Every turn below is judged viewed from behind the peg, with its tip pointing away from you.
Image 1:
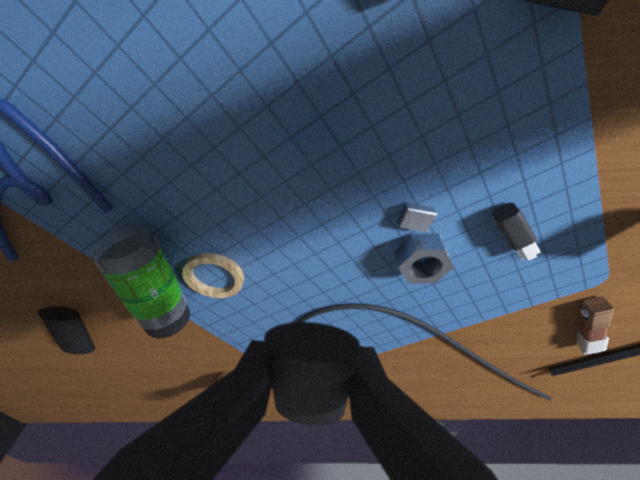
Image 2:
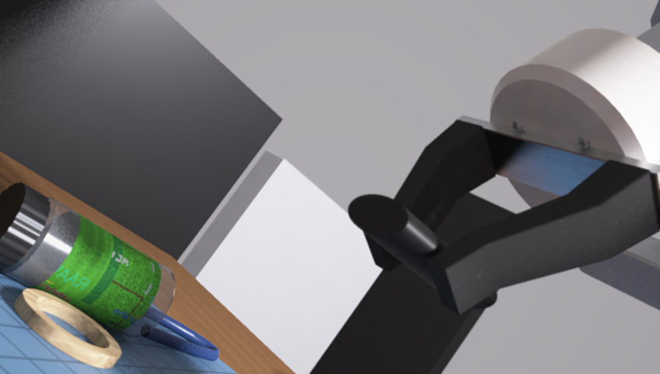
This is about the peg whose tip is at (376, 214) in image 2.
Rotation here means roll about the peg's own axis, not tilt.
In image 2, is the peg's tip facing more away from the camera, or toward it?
toward
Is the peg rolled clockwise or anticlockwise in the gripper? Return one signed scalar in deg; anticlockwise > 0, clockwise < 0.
-3
